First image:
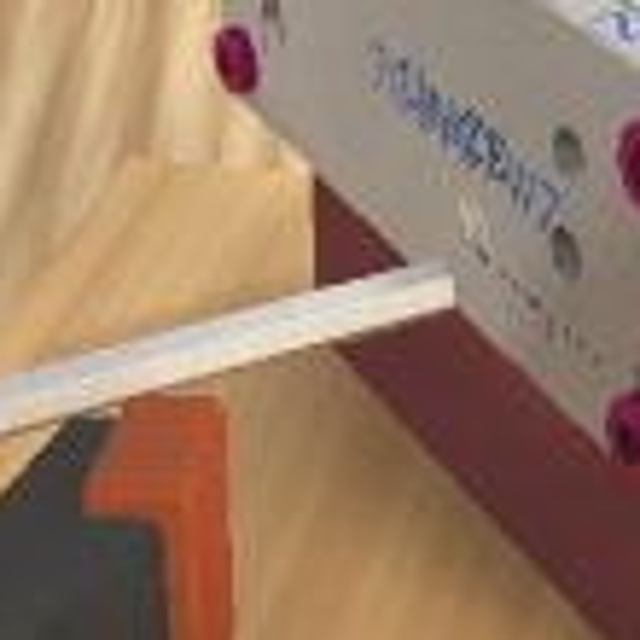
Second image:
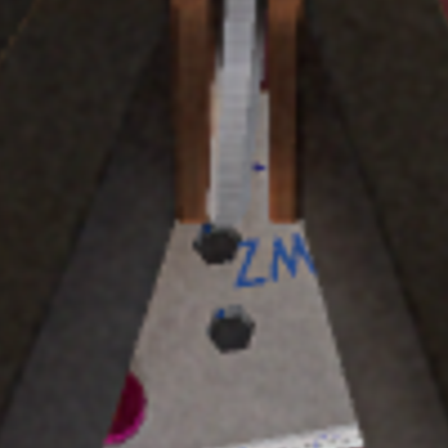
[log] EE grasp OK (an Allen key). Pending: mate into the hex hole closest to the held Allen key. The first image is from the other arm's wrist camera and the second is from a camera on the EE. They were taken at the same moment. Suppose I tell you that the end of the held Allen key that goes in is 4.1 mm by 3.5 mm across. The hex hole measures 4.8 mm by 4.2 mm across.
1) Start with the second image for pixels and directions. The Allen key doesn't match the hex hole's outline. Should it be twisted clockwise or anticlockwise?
anticlockwise
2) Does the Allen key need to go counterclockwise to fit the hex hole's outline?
Yes
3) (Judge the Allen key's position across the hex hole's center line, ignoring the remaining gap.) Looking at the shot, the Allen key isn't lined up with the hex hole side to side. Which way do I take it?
Left
